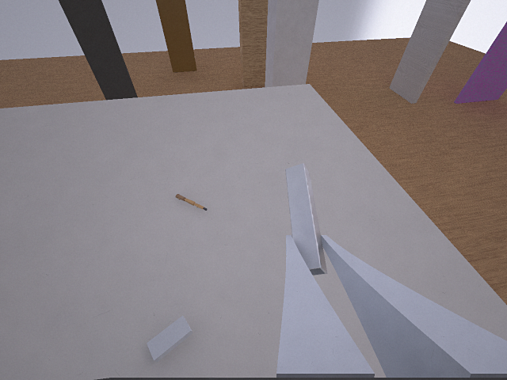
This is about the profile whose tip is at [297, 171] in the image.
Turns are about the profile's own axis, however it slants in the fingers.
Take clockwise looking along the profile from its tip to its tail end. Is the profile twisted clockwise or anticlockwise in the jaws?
Clockwise
